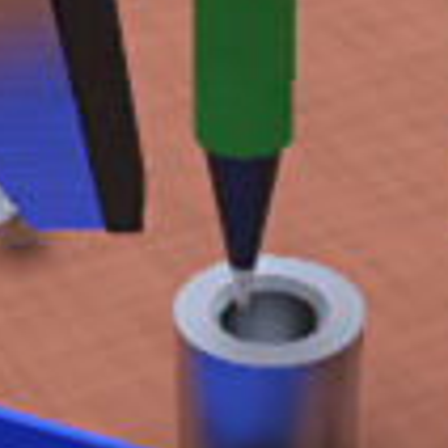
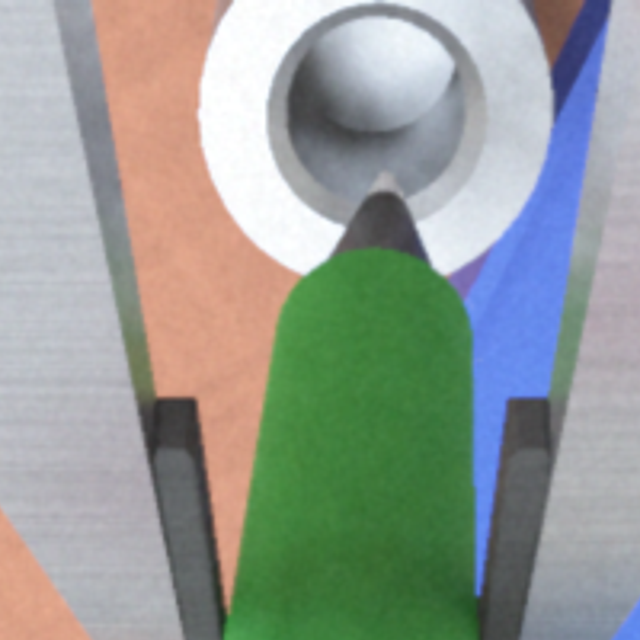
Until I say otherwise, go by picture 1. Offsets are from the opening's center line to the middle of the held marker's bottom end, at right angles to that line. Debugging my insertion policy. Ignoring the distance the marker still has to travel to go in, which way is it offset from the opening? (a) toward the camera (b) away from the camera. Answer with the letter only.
a
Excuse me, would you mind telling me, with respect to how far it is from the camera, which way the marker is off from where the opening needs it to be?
Too near the camera
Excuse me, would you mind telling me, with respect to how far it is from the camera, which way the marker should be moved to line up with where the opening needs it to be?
Farther from the camera
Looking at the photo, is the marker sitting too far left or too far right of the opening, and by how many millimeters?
Too far left, 5 mm
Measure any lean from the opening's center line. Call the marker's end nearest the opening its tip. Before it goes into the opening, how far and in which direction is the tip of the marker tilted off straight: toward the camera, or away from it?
3° toward the camera
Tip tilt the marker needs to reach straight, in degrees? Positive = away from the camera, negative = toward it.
+3°
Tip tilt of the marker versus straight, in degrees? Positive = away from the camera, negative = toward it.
-3°
